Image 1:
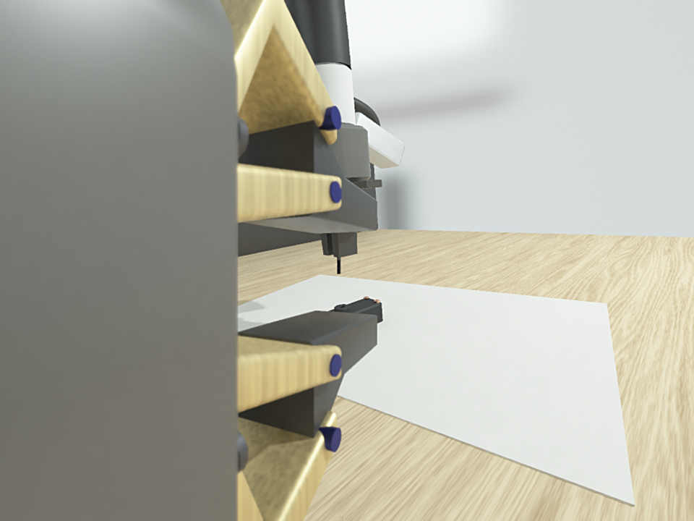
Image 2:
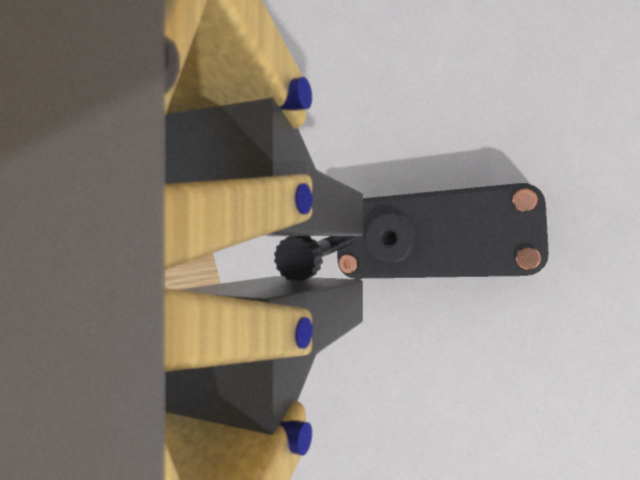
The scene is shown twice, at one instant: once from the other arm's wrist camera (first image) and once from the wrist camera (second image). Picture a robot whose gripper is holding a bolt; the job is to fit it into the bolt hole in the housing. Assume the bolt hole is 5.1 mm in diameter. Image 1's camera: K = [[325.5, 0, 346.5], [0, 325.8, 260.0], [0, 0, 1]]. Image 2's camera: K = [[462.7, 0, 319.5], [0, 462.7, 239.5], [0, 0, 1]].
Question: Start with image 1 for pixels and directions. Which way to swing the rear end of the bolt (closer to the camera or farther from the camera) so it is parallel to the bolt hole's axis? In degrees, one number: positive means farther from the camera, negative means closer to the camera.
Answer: 8
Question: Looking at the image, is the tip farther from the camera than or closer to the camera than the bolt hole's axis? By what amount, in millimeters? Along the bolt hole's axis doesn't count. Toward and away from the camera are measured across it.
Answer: 0.1 mm closer
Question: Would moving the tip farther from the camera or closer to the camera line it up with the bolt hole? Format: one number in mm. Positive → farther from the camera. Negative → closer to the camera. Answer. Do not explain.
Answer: 0.1
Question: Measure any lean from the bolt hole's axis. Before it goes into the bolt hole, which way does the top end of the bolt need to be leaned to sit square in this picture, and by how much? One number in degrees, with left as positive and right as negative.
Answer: 5°
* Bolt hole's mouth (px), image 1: [341, 306]
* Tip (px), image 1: [338, 273]
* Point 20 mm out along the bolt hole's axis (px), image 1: [340, 287]
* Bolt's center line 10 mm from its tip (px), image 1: [338, 264]
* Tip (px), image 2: [347, 237]
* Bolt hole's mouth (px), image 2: [388, 238]
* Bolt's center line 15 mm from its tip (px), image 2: [322, 247]
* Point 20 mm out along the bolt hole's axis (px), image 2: [367, 237]
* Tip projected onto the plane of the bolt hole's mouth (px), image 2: [388, 238]
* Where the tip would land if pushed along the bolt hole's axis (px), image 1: [341, 306]
